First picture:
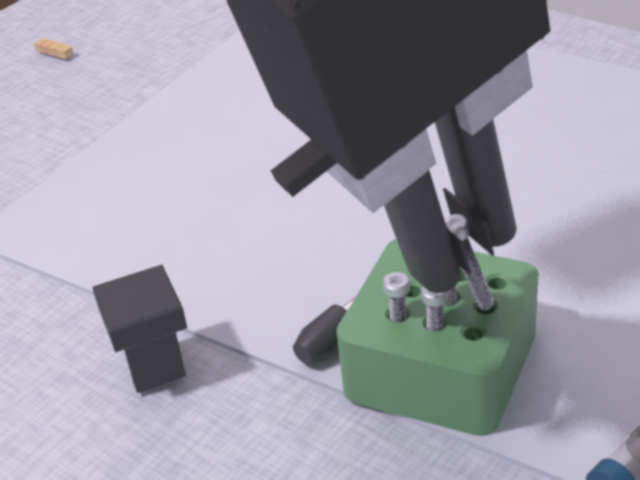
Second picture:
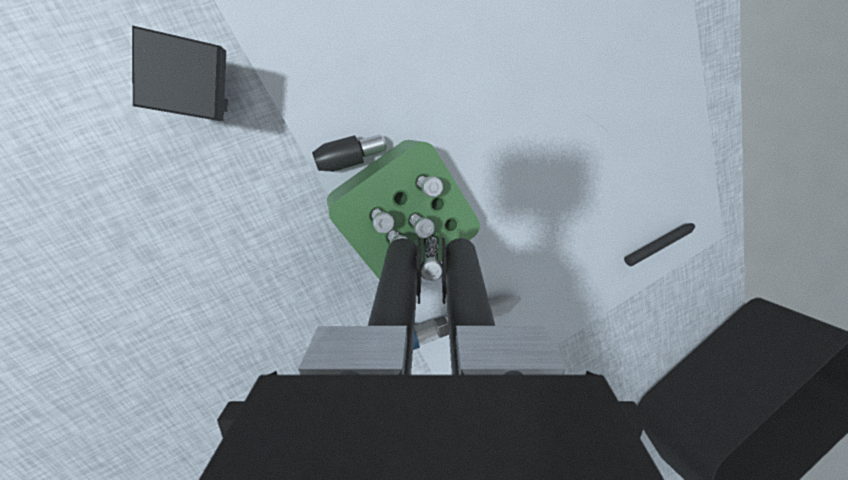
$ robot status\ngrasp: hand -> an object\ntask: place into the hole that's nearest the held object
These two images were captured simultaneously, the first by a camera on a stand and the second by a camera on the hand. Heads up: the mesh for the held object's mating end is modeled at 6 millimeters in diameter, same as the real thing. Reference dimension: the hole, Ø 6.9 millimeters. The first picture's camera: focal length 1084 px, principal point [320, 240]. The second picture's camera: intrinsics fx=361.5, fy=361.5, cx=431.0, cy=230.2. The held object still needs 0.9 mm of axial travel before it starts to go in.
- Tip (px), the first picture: [485, 303]
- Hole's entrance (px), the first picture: [485, 305]
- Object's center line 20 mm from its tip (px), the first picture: [471, 269]
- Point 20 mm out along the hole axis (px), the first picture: [486, 263]
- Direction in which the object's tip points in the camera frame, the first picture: [0.35, 0.64, 0.69]
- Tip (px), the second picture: [431, 241]
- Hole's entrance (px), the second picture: [430, 241]
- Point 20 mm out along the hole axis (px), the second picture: [443, 253]
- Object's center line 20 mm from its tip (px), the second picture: [431, 253]
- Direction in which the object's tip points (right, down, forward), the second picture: [0.00, -0.24, 0.97]
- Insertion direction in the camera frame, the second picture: [-0.30, -0.26, 0.92]
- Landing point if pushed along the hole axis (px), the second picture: [430, 241]
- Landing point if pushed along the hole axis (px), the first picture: [485, 305]
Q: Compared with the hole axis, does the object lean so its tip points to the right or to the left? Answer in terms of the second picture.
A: Right
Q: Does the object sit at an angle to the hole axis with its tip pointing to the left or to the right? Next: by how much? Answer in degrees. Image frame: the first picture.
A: 14° right
